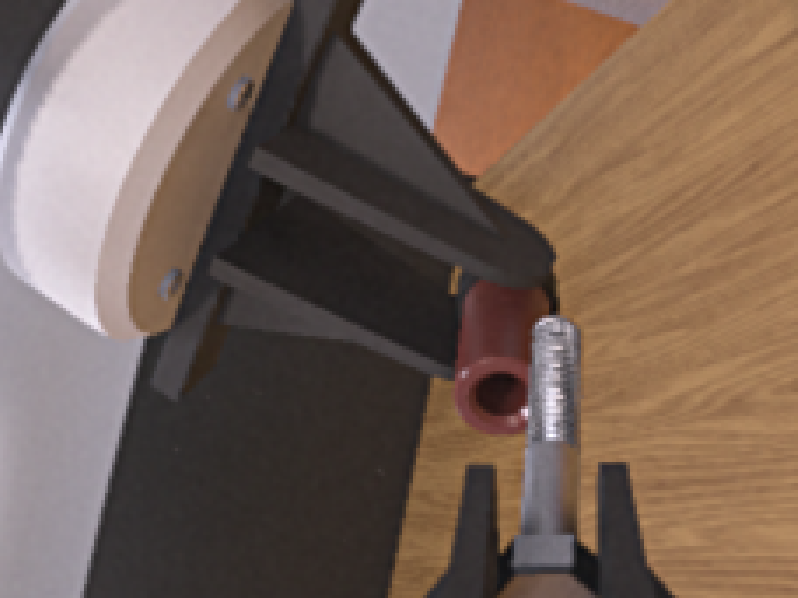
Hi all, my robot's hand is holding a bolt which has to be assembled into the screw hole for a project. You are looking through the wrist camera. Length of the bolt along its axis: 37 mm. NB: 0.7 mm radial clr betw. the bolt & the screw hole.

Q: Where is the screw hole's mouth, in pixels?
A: (502, 398)
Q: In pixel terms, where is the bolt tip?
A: (558, 333)
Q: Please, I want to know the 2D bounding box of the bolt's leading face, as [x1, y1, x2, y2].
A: [533, 315, 582, 350]
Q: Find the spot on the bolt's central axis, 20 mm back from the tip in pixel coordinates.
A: (552, 463)
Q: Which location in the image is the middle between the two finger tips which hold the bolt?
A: (547, 505)
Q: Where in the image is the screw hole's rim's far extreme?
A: (502, 420)
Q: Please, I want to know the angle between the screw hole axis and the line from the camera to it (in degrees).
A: 34.7
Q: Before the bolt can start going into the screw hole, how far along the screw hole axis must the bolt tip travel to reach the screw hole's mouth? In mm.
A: 10 mm
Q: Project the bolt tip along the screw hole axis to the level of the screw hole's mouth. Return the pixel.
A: (556, 292)
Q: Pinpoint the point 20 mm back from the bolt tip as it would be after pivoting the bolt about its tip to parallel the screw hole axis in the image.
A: (561, 434)
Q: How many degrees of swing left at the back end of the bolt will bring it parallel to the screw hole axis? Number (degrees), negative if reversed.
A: -2.3
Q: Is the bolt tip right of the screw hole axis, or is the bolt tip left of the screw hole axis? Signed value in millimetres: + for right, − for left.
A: 7
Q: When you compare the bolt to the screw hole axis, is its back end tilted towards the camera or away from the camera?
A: Away
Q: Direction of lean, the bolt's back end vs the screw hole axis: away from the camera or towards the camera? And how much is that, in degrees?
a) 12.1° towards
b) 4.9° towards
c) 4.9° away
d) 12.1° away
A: d
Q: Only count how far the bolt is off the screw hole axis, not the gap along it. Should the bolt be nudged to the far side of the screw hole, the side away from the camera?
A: Yes
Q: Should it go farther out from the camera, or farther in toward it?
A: Farther out from the camera, 17 mm.
